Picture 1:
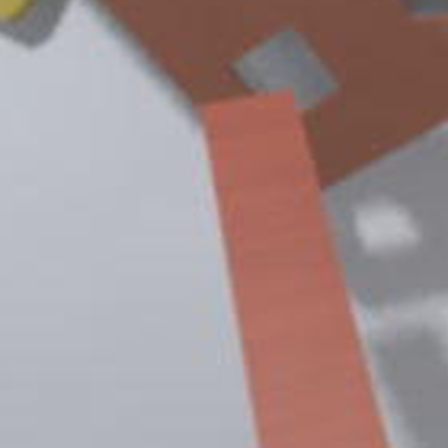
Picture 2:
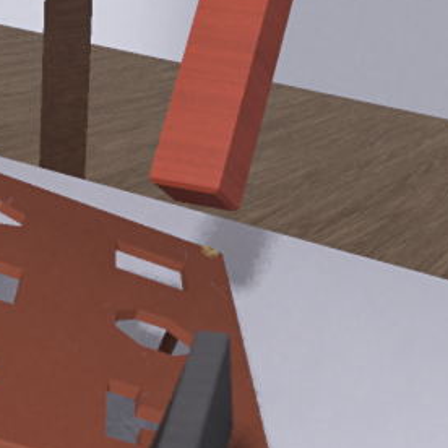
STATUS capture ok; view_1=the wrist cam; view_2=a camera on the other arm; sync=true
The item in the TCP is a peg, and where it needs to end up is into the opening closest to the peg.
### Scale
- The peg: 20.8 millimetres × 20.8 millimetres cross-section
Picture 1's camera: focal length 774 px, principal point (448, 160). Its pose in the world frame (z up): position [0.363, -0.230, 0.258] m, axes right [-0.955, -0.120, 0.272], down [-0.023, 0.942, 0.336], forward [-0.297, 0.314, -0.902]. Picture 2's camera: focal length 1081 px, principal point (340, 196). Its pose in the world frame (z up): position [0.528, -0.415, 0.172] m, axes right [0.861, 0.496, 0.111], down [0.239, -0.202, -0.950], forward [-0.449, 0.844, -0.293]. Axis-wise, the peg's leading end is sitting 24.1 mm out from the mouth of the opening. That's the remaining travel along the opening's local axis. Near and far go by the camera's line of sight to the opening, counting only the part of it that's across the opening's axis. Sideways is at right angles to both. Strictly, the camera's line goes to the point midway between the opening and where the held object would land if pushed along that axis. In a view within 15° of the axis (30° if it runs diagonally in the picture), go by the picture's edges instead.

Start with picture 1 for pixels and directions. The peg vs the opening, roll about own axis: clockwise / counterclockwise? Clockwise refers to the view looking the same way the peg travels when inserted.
clockwise
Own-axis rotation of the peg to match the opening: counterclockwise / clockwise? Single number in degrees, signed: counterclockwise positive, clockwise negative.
32.1
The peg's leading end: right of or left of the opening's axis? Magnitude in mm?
left, 2.9 mm
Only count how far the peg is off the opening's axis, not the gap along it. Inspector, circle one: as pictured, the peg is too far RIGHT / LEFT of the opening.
Left
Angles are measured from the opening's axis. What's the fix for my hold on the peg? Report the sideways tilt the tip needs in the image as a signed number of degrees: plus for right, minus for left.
26.1°
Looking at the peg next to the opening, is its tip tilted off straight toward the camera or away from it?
Its tip is tilted off toward the camera.
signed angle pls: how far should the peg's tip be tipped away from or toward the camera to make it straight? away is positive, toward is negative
+11.9°
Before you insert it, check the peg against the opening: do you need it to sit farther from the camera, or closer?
Closer
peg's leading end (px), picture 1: (252, 122)
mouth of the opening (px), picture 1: (284, 78)
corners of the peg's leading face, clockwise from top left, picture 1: (205, 104), (286, 89), (294, 139), (219, 154)
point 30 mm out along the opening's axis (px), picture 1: (261, 133)
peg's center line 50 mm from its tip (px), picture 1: (292, 305)
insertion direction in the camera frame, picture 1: [0.00, -0.51, 0.86]
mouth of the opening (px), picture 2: (151, 265)
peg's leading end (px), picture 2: (194, 197)
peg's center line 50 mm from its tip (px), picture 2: (236, 38)
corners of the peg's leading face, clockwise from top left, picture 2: (153, 183), (214, 193), (233, 211), (175, 201)
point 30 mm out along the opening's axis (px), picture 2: (191, 173)
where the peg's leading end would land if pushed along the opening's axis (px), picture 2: (162, 271)
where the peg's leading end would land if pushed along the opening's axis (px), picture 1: (271, 80)
